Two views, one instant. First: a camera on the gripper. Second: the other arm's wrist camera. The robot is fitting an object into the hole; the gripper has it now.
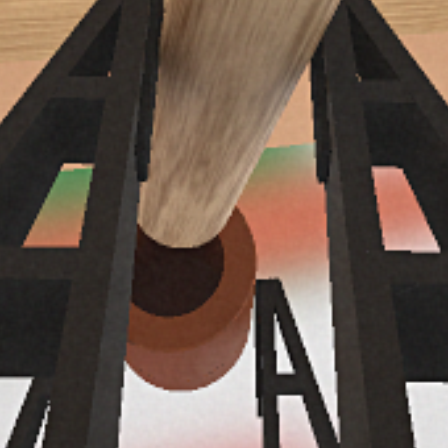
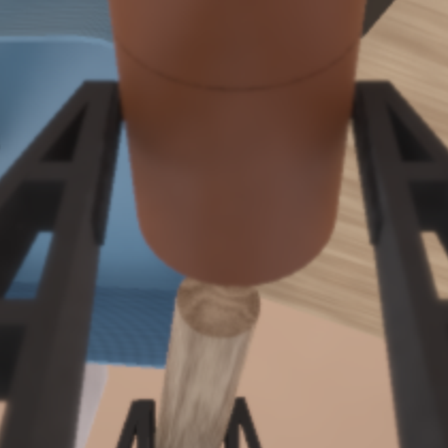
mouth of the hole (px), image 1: [170, 260]
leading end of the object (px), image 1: [181, 197]
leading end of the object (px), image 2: [218, 300]
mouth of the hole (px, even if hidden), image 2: [236, 205]
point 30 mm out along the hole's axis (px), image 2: [236, 322]
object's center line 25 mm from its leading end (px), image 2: [202, 376]
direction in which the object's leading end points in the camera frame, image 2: [0.14, -0.73, -0.67]
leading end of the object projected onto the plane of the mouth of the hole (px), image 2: [216, 193]
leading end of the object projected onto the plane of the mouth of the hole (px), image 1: [188, 246]

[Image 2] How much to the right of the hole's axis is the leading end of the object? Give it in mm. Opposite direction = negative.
-3.0

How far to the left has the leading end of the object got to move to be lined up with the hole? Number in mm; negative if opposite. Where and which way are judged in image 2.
-3.0

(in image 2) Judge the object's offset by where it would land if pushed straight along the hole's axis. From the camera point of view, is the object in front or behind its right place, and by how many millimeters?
Behind, 2.4 mm

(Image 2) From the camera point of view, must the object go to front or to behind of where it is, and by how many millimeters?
To front, 2.4 mm

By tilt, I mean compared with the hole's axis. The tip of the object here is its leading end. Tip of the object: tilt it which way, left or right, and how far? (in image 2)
8.1° to the left

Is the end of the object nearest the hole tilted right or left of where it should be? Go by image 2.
right

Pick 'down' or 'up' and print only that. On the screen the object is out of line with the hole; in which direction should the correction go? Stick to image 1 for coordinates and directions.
down

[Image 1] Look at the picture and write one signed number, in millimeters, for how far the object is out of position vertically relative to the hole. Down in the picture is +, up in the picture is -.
-2.4 mm
